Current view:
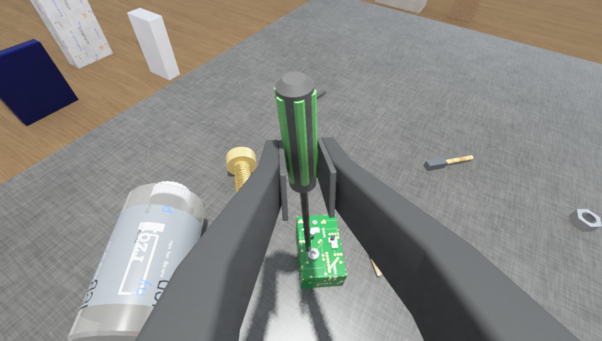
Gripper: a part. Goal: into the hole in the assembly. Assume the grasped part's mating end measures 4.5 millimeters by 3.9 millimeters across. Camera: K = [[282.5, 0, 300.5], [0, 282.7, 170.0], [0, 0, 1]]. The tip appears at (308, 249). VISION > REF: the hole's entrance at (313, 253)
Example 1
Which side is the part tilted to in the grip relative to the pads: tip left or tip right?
Right
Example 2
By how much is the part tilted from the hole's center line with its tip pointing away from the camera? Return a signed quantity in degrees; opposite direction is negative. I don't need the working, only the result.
1
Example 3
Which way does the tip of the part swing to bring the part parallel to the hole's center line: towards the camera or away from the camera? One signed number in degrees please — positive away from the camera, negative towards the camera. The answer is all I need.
-1
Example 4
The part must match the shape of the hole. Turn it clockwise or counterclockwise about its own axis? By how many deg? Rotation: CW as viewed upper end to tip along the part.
Unclear from this view: probably between 5° clockwise and 37° counterclockwise. A closer look or another angle would help.
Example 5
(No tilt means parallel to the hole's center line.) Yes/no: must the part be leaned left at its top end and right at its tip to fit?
no
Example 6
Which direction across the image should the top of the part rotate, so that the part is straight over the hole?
Right
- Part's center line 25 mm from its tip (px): (307, 234)
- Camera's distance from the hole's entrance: 22.8 cm
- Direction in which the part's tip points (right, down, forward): [0.06, 0.64, 0.77]
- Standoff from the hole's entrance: 6.3 mm
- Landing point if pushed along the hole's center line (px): (308, 253)
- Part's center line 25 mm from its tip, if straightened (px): (310, 234)
